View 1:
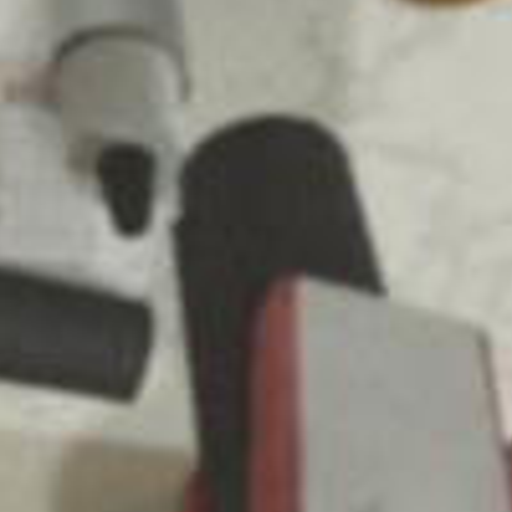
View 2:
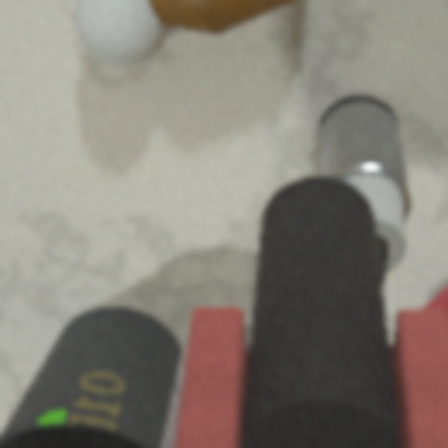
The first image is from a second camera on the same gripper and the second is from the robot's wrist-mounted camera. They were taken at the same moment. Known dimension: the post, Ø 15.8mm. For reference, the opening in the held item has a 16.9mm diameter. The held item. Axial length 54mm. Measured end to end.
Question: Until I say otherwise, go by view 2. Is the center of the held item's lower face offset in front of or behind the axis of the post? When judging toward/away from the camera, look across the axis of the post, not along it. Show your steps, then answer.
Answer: View 2: leading end at (318, 225), post at (373, 281)
View 1: leading end at (264, 182), post at (131, 225)
Let g be the gap along the axis, d the offset away from view 2's camera, and s the offset to the right in view 2
s ≈ -9.4 mm
In view 2 it looks -10.8 mm out along the axis: 0.6 g + 0.8 d + 0.04 s = -10.8
In view 1 it looks -3.7 mm out along the axis: 0.69 g - 0.16 d + 0.71 s = -3.7
Solving: g = 1.1 mm, d = -13.9 mm
Answer: in front
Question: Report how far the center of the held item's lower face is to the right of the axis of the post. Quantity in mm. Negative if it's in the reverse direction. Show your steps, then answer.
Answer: Leading end at (318, 225), post at (373, 281)
Gap along the axis ≈ 1.1 mm
Pushed straight on, it lands at (318, 221)
Its miss has a component of 51.4 px to the left
Scale that way ≈ 5.48 px/mm
Offset = 51.4 / 5.48 = 9.4 mm
Answer: -9.4
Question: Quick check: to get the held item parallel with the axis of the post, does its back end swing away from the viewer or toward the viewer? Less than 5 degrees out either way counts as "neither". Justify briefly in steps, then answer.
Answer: If it were straight, the held item would be seen about 33° from end-on
It's seen about 33° from end-on
Its back end leans 33 - 33 = 0°
Answer: neither
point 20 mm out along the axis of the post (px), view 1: (143, 353)
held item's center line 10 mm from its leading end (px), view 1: (277, 242)
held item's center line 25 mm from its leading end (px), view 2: (319, 313)
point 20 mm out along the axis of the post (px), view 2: (380, 351)
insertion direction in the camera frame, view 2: [0.00, -0.59, 0.81]
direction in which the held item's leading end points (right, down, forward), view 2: [0.00, -0.59, 0.81]
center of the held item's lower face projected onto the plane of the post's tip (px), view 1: (263, 175)
